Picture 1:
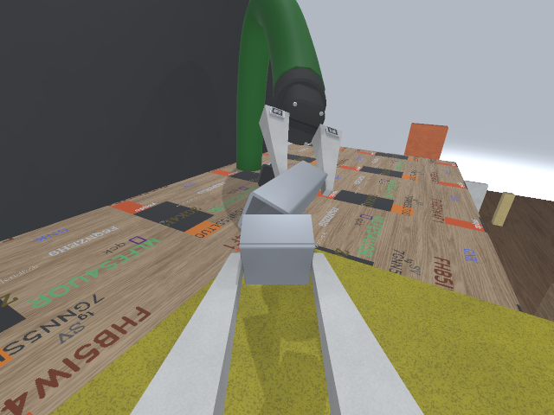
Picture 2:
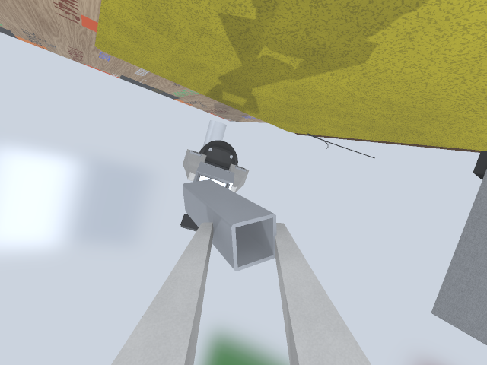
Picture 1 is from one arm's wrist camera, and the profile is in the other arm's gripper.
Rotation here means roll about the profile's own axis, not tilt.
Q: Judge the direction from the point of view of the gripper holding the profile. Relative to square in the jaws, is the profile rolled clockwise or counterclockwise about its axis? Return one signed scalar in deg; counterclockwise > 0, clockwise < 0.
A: 4

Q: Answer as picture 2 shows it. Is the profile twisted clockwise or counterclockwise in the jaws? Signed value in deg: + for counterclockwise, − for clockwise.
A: 4

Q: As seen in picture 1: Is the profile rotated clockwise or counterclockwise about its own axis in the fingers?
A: clockwise
